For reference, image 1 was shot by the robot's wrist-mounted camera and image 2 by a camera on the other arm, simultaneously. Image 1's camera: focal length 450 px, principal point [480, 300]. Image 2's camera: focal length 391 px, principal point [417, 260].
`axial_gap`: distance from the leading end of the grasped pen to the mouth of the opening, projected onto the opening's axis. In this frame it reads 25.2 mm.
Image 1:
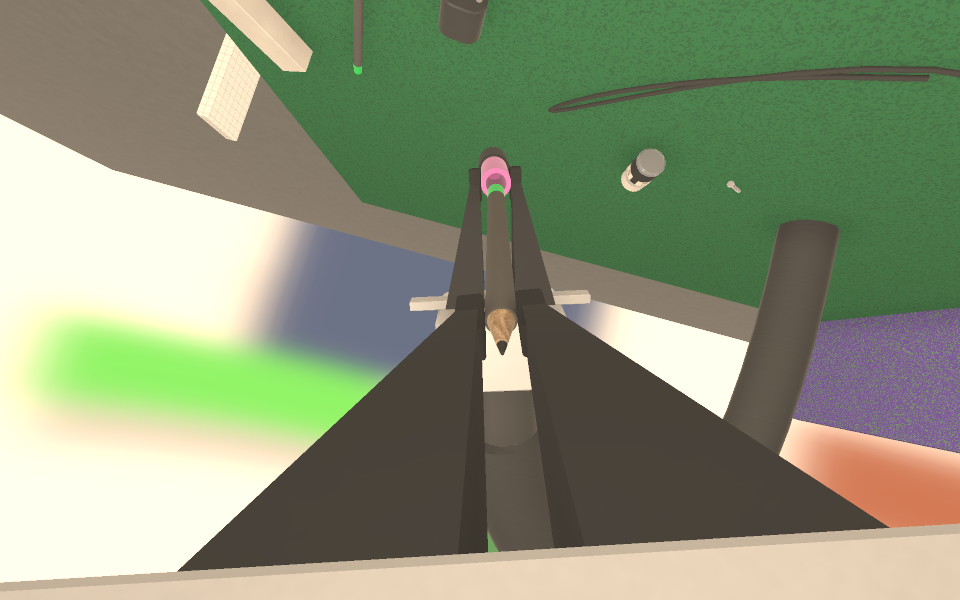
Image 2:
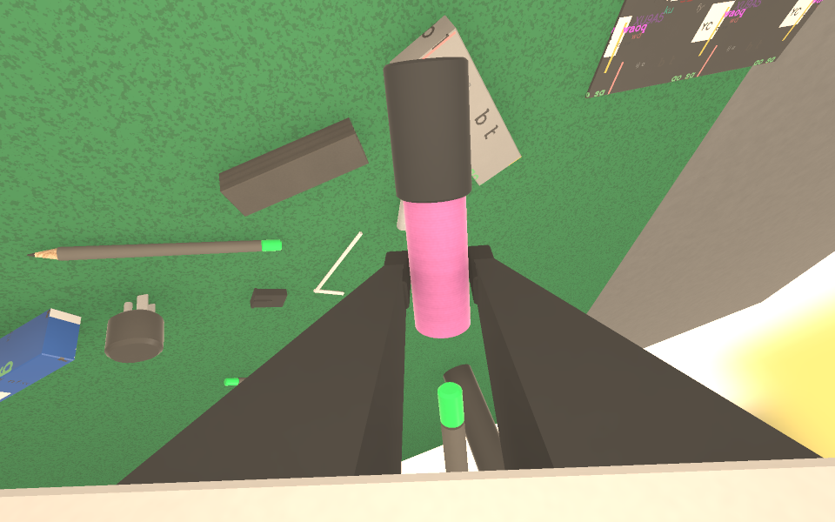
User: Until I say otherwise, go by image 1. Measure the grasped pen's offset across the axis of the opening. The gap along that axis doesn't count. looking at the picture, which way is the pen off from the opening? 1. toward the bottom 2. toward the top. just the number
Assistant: 2
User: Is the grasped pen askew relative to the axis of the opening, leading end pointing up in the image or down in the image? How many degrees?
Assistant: up, 1°
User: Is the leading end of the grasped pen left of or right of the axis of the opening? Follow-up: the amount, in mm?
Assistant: left, 0.8 mm
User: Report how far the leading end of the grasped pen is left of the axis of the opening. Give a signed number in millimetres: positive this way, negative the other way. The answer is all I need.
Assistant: 0.8
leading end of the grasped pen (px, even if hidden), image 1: [496, 191]
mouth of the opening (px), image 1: [496, 183]
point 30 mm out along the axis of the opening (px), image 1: [498, 197]
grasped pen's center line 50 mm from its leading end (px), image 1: [497, 225]
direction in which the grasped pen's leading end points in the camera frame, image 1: [0.02, -0.47, 0.88]
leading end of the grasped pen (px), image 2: [449, 388]
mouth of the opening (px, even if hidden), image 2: [442, 322]
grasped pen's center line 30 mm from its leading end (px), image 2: [455, 459]
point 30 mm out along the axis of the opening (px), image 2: [448, 404]
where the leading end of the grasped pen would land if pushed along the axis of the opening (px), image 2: [445, 319]
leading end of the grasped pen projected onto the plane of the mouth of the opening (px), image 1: [494, 180]
